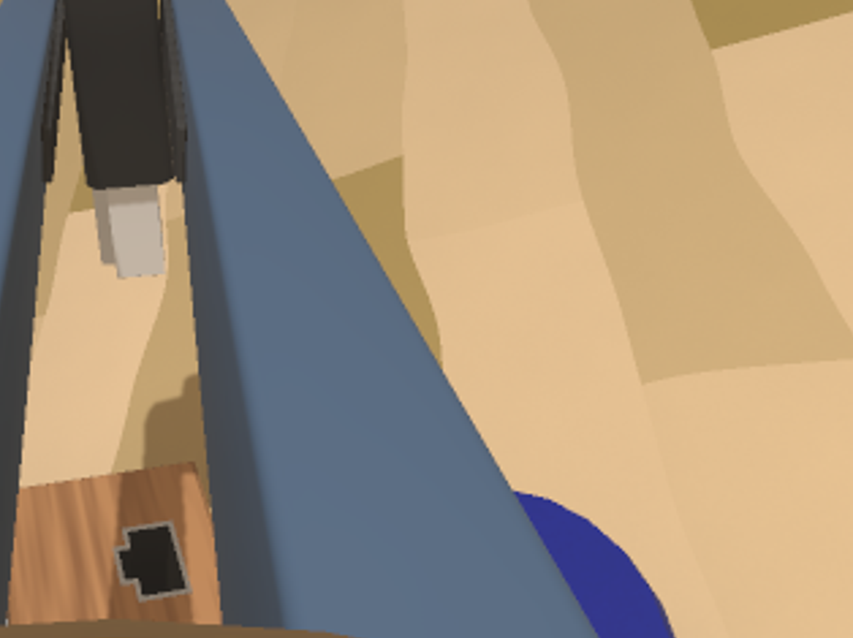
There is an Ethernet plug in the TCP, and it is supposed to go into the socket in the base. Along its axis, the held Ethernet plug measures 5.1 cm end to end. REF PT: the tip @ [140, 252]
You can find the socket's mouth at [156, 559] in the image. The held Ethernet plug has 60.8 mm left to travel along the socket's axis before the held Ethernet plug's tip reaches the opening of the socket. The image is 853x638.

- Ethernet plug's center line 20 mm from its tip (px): [126, 128]
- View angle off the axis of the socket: 39 degrees
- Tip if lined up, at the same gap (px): [162, 252]
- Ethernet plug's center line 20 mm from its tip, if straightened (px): [141, 130]
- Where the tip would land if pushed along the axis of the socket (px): [136, 560]
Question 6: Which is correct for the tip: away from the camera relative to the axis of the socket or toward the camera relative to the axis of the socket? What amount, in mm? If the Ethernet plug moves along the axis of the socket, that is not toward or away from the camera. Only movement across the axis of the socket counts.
0.3 mm toward
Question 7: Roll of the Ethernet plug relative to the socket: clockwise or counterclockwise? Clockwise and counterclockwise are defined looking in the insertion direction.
Clockwise
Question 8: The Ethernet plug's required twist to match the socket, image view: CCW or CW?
CCW
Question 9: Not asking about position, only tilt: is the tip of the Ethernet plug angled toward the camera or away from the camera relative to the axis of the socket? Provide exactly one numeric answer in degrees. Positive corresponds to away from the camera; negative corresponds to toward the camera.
-2
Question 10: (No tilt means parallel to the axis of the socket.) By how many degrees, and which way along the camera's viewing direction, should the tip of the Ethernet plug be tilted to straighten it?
2° away from the camera
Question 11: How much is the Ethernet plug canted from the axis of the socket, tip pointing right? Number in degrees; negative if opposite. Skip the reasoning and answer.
6
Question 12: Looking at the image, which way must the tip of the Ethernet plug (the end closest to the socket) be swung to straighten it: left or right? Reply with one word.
left
